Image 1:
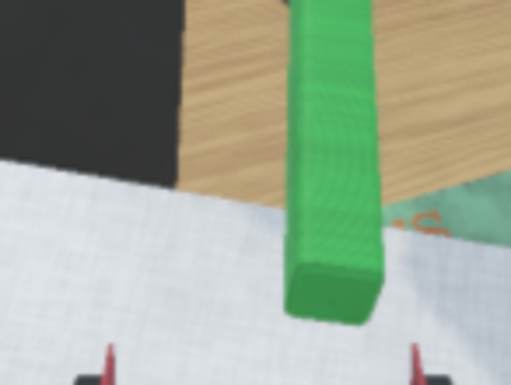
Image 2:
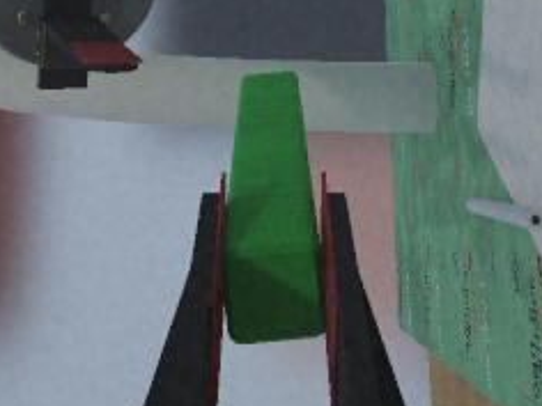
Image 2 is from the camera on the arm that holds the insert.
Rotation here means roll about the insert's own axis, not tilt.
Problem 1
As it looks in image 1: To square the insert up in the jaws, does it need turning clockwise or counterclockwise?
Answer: Counterclockwise

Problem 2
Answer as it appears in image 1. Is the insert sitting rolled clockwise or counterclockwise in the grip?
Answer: Clockwise
